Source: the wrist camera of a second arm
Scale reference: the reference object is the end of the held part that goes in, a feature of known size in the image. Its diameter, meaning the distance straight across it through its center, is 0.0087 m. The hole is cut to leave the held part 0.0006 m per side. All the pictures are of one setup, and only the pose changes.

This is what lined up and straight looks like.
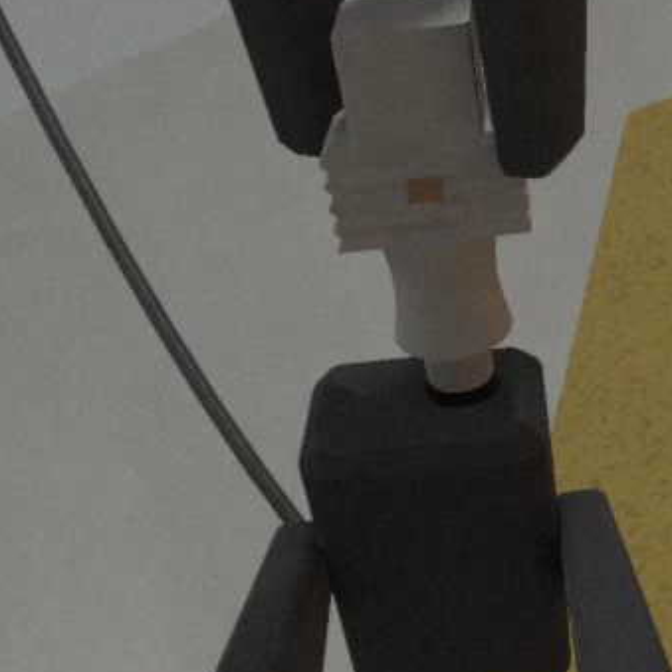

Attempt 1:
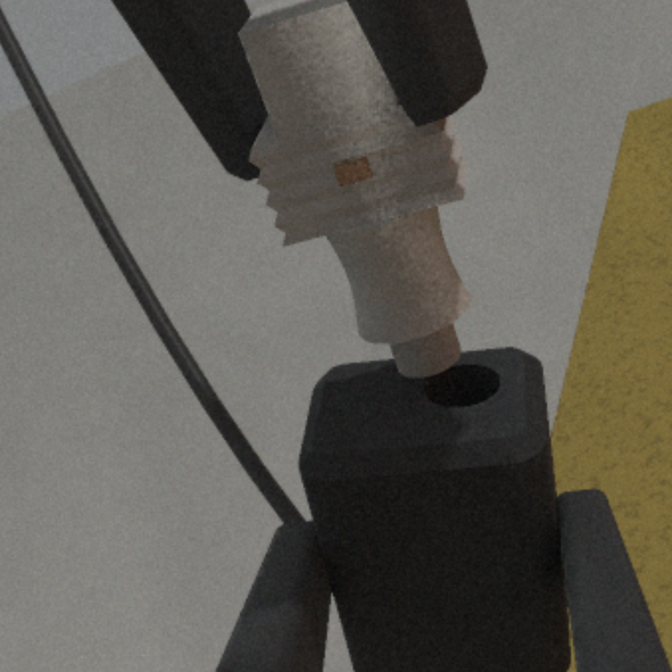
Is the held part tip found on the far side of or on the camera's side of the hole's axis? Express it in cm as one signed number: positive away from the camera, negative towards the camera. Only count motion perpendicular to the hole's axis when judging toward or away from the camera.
0.24
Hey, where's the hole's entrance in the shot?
(462,384)
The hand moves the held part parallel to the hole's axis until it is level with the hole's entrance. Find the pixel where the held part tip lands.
(433,379)
